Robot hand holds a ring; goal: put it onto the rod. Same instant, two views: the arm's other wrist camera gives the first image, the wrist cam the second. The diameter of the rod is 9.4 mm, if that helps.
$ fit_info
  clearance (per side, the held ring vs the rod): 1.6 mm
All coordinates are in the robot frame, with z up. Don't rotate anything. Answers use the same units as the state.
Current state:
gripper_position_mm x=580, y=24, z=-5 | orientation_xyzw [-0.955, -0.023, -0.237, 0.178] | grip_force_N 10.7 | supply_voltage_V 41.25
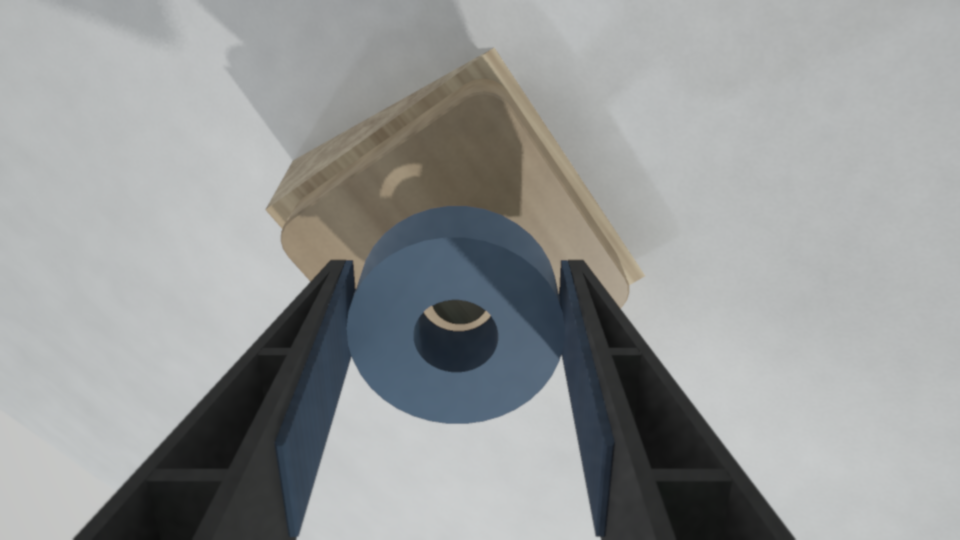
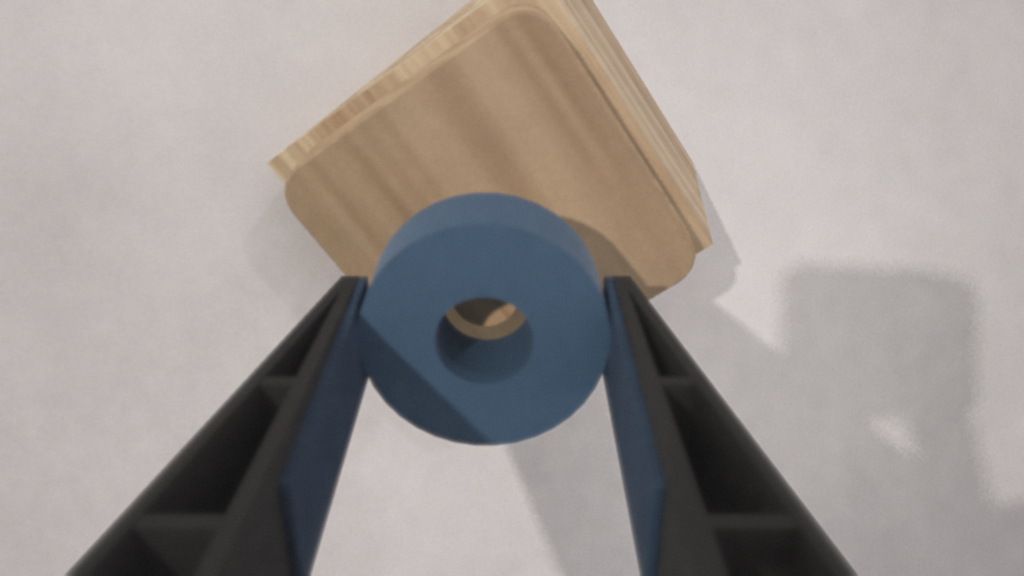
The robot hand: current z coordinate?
-5 mm
